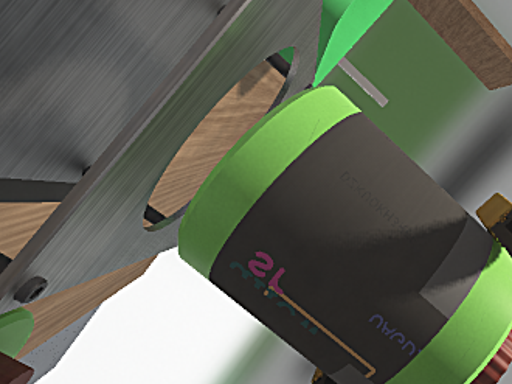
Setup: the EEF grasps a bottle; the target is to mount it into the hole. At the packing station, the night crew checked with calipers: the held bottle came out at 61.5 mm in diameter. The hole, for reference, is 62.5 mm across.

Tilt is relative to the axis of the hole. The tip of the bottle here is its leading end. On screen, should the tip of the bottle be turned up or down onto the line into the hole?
down
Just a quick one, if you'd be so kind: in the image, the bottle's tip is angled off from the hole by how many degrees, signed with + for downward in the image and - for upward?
-2°
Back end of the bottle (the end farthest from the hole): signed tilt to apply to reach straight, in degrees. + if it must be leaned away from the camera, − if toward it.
9°
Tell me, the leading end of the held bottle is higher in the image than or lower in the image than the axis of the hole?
Lower
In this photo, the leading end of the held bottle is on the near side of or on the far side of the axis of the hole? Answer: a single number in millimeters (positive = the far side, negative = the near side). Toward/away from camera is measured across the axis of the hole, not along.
-2.8
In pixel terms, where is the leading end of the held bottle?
[260, 172]
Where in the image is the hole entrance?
[227, 142]
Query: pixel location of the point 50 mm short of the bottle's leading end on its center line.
[395, 290]
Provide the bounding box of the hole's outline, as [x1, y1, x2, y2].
[143, 46, 299, 231]
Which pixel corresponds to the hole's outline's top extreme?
[299, 56]
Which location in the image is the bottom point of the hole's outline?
[153, 231]
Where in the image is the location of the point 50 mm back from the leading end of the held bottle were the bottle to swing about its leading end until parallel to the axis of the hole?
[396, 281]
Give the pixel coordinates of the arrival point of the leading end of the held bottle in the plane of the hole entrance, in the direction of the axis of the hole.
[224, 143]
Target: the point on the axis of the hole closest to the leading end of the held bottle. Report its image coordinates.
[263, 171]
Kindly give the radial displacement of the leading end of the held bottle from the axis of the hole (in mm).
2.9 mm
